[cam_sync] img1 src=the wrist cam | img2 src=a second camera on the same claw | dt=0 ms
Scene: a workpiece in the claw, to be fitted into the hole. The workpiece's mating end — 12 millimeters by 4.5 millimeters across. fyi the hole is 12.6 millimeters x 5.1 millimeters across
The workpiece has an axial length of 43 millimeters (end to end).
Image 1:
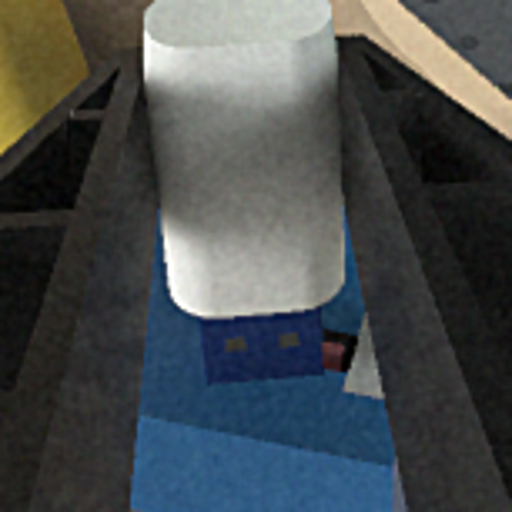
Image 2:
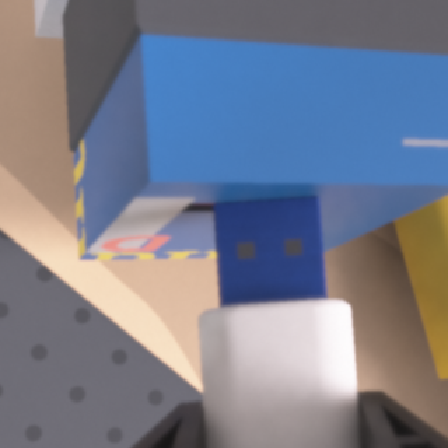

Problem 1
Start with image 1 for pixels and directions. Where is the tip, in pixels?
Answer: (264, 363)

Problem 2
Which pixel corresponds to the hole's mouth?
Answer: (296, 343)

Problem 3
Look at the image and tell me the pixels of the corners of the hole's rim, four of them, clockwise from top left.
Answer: (245, 315), (360, 335), (349, 373), (231, 351)

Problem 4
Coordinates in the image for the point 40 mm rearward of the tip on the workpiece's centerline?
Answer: (239, 45)

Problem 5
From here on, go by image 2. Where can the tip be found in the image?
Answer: (266, 202)

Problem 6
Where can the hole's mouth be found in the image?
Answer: (237, 207)

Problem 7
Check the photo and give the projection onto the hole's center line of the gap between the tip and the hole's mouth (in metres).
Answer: 0.000 m

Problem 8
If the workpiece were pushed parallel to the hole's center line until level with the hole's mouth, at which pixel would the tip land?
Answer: (266, 201)

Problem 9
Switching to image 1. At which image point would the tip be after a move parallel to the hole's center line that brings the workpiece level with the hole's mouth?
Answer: (264, 365)

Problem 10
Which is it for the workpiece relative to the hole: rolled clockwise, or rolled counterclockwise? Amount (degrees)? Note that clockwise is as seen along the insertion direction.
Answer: Counterclockwise, 19.4°

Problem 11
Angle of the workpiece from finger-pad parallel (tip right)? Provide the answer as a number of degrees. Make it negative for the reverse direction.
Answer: 0.9

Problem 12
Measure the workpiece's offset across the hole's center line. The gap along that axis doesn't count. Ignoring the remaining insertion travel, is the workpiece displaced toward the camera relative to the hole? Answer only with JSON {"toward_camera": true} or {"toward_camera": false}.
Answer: {"toward_camera": true}

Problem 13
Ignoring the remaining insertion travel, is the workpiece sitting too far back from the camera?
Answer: No.

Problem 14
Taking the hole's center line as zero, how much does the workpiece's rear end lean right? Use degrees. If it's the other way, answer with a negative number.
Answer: 0.2
